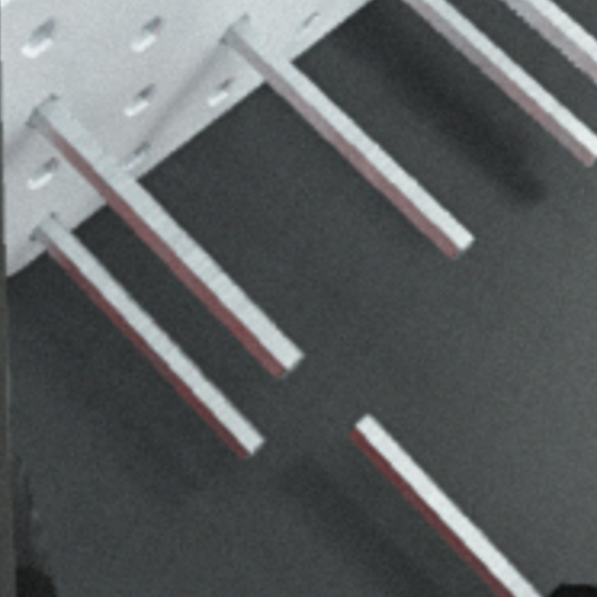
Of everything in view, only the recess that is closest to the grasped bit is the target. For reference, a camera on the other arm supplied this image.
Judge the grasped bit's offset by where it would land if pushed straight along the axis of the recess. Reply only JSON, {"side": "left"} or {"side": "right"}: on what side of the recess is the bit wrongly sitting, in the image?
{"side": "left"}

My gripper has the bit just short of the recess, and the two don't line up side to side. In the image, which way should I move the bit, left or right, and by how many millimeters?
Right, 5.9 mm

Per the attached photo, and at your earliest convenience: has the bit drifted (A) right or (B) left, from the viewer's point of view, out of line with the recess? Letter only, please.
B
